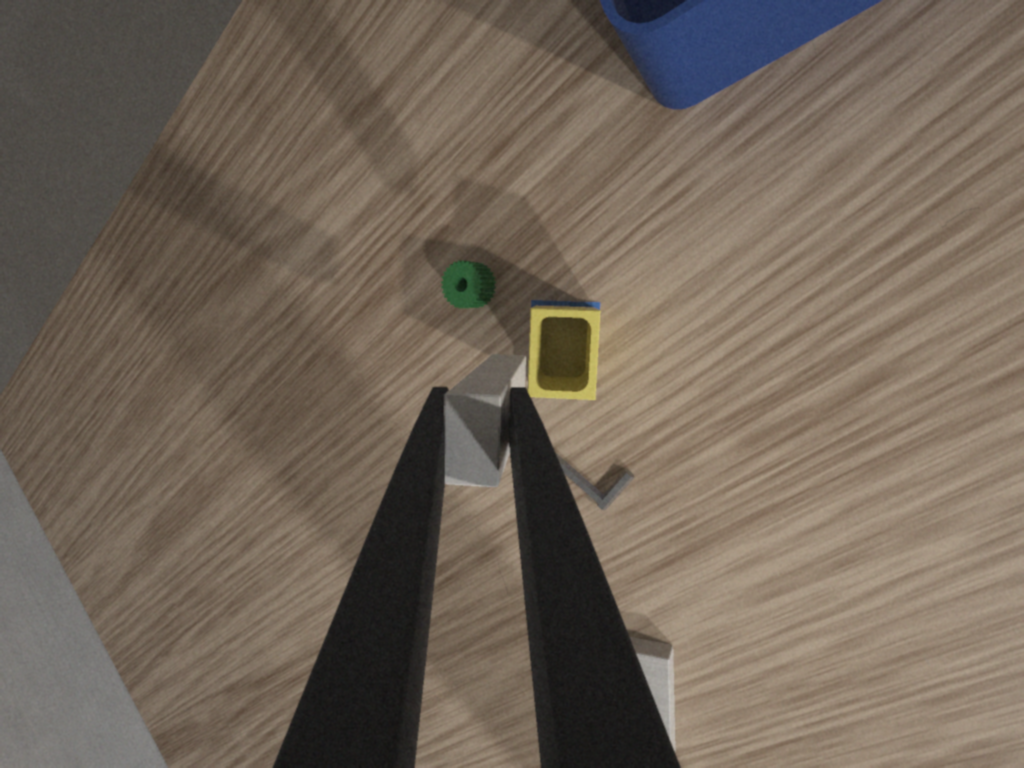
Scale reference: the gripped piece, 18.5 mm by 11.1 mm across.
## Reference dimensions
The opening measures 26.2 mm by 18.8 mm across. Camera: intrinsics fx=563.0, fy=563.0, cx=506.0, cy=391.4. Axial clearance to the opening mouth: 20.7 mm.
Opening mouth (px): (563, 354)
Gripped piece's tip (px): (507, 383)
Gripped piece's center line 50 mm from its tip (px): (486, 416)
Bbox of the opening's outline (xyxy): [535, 316, 592, 392]
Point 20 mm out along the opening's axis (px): (562, 361)
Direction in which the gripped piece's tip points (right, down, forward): [0.10, -0.17, 0.98]
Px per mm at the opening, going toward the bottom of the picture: 2.8
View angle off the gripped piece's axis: 11 degrees
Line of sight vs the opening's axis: 6 degrees
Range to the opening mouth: 19.9 cm
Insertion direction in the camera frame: [0.10, -0.17, 0.98]
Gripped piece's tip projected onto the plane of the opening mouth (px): (513, 374)
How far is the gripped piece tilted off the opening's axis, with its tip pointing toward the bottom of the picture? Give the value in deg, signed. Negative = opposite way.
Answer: 0
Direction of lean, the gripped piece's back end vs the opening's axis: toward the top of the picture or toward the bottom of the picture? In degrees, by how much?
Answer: 0 degrees
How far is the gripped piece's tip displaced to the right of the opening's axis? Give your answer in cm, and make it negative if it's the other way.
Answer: -1.7
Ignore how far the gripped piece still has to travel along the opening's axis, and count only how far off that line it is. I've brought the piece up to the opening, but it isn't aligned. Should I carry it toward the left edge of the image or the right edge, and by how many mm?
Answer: The right edge, 17 mm
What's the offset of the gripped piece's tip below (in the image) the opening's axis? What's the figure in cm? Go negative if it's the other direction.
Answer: +0.7
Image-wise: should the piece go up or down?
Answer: Up
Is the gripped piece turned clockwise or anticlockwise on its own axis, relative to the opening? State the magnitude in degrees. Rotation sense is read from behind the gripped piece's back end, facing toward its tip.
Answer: 0 degrees
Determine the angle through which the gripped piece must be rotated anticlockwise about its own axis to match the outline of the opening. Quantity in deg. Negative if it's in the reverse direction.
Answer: 0
